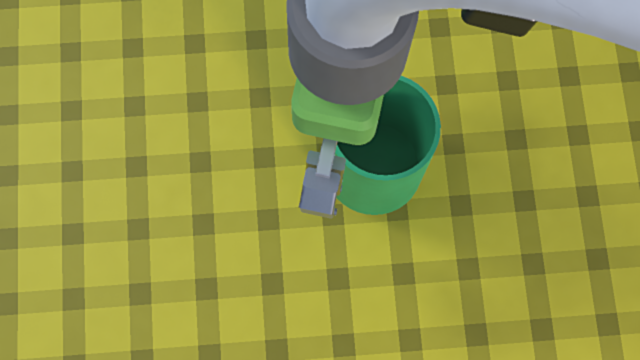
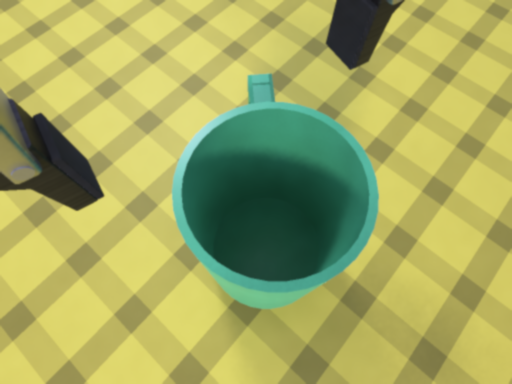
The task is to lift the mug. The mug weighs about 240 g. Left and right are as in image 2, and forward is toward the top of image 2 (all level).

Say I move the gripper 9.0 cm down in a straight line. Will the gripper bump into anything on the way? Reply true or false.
true
